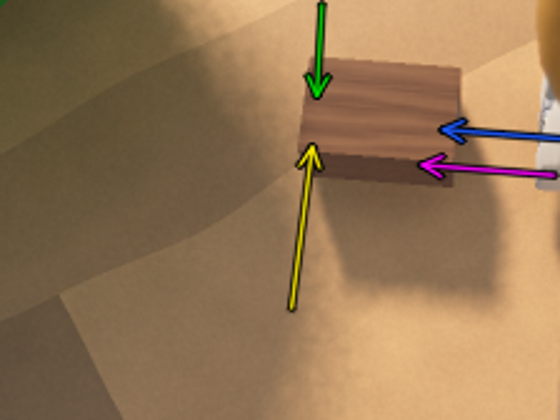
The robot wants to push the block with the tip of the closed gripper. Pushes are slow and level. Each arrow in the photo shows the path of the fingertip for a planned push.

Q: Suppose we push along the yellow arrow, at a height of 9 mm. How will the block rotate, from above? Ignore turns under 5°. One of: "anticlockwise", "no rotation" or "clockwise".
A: clockwise
